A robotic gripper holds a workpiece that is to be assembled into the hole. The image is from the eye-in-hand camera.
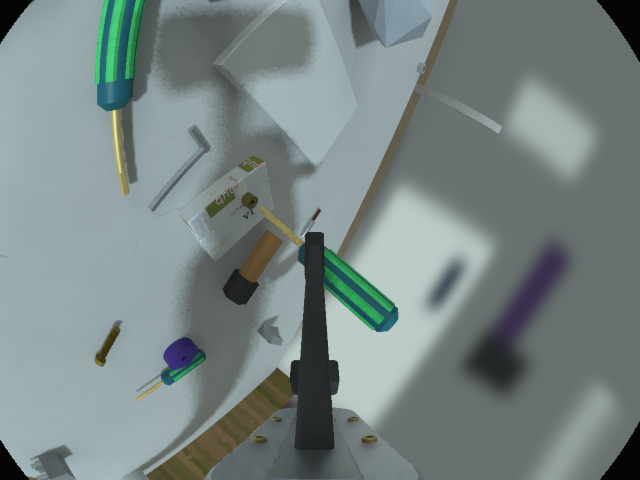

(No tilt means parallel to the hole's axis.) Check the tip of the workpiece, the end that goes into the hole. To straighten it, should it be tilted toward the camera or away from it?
Toward the camera
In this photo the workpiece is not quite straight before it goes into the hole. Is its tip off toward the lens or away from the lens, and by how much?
Away from the lens, 3°
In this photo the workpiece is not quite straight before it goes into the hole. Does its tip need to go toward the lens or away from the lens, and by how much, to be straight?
Toward the lens, 3°
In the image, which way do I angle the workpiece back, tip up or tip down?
Tip down
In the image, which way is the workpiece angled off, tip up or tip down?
Tip up
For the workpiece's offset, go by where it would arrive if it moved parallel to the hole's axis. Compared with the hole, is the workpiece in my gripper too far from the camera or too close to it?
It's too close to the camera.
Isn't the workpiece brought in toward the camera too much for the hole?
Yes
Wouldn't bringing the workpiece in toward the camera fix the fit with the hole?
No
